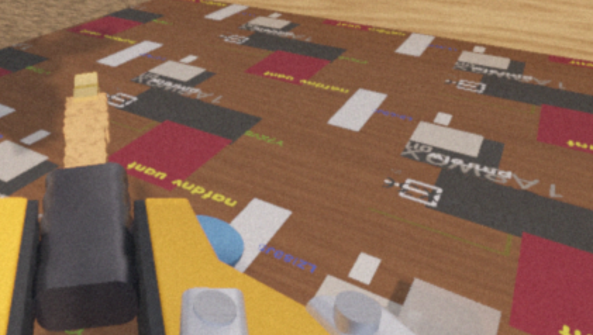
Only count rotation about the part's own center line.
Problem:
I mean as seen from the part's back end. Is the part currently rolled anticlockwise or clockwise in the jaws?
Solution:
Anticlockwise

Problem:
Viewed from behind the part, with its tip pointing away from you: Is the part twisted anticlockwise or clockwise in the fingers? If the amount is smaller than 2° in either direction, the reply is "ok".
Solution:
Anticlockwise
